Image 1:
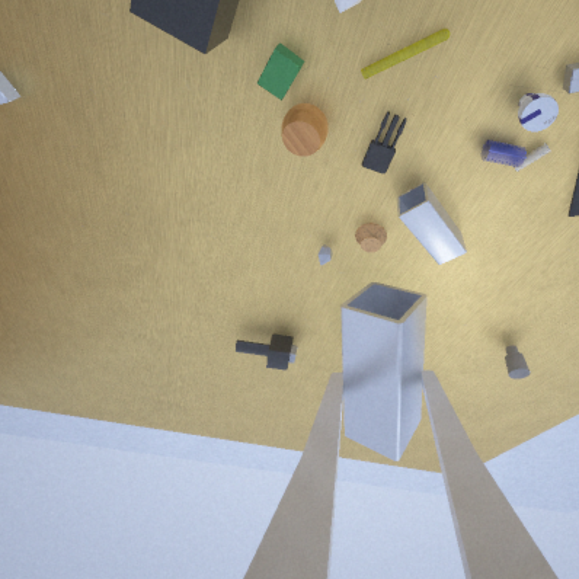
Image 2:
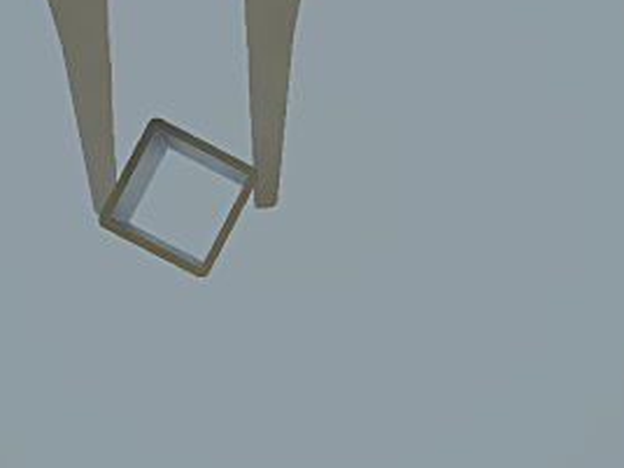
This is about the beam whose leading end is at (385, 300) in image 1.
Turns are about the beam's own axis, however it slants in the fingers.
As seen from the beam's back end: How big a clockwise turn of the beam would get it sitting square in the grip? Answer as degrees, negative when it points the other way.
30
